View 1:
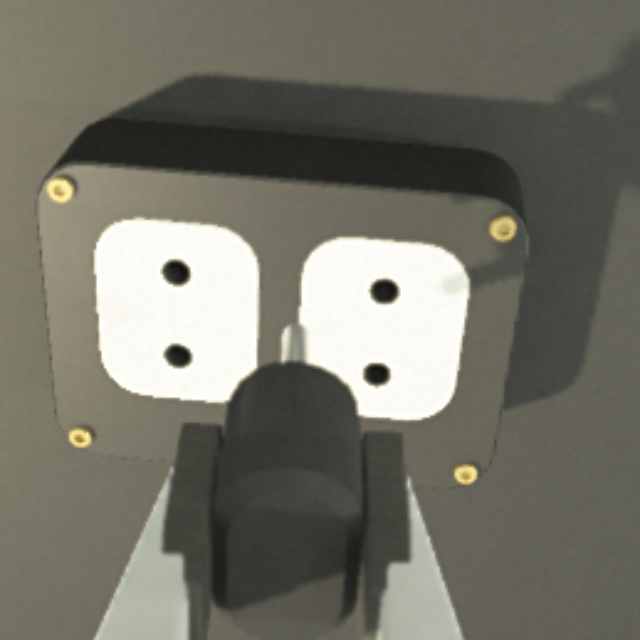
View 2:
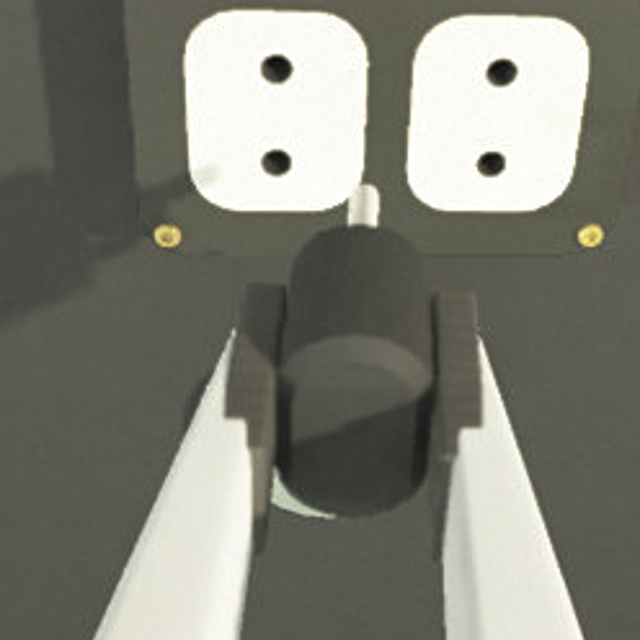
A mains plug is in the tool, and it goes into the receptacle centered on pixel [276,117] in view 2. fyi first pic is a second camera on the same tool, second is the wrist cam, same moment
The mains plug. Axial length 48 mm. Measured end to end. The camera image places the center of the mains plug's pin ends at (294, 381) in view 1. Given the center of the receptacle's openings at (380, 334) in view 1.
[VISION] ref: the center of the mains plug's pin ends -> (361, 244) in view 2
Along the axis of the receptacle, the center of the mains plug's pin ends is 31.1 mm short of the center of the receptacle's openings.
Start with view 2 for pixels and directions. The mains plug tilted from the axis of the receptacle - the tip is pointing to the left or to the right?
Right
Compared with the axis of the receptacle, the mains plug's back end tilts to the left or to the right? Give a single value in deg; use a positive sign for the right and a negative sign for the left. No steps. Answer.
-5
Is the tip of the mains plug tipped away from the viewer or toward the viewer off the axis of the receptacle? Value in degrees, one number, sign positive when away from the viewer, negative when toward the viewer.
0
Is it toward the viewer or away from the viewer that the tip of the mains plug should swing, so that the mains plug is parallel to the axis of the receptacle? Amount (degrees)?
0 degrees
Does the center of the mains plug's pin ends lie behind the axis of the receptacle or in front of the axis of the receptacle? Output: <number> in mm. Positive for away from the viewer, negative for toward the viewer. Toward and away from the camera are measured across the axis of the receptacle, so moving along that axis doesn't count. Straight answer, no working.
+8
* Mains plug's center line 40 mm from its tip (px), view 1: (287, 535)
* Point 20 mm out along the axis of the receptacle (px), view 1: (375, 389)
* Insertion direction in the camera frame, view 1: [0.08, -0.54, 0.84]
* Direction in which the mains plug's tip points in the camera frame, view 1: [-0.01, -0.54, 0.84]
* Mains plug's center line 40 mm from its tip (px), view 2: (354, 404)
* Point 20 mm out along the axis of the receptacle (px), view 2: (276, 171)
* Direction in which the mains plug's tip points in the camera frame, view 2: [-0.01, -0.54, 0.84]
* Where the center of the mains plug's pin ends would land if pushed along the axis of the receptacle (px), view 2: (351, 153)
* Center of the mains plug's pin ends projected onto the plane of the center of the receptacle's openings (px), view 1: (312, 294)
